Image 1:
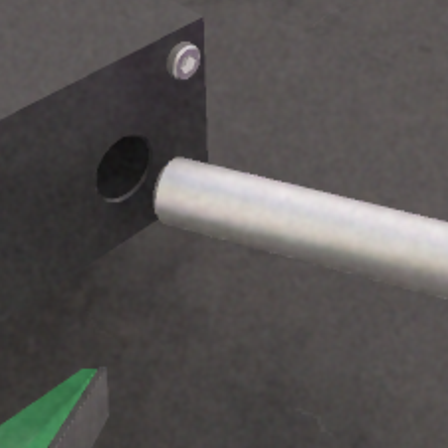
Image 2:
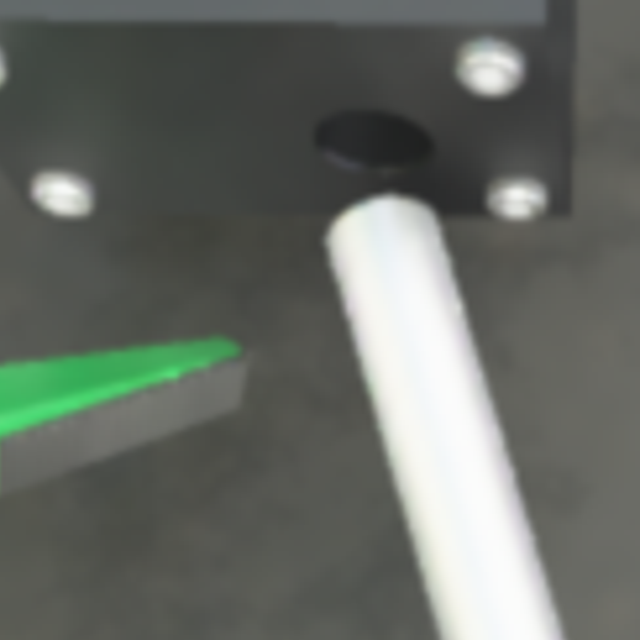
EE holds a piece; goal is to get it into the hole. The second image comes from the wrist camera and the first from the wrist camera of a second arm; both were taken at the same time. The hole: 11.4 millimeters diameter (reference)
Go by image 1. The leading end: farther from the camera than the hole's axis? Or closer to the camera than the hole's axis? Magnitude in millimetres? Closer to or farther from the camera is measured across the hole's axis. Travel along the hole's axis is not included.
farther, 0.4 mm
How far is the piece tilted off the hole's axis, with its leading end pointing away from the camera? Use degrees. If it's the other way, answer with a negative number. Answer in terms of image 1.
-8.7
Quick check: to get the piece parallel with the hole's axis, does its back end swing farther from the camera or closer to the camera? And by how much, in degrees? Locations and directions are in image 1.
closer, 8.7 degrees
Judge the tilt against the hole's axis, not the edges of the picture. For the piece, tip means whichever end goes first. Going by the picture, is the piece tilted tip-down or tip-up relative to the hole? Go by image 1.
tip-down
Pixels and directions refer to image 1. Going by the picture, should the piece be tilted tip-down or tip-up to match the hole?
tip-up
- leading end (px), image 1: (166, 189)
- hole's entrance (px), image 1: (124, 168)
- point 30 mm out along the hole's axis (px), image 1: (260, 254)
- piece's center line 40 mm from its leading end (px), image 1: (406, 250)
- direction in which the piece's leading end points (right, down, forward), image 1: [-0.92, -0.25, 0.29]
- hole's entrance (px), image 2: (374, 142)
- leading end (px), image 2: (379, 225)
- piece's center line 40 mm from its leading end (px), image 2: (486, 584)
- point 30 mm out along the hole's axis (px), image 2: (361, 424)
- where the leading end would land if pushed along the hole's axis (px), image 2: (383, 142)
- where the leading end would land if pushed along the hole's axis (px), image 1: (128, 165)
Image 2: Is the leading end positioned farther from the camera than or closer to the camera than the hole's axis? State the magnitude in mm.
closer, 0.4 mm
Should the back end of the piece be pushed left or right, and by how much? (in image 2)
Left, 16.9°
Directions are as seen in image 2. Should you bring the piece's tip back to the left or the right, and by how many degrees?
The right, 16.9°
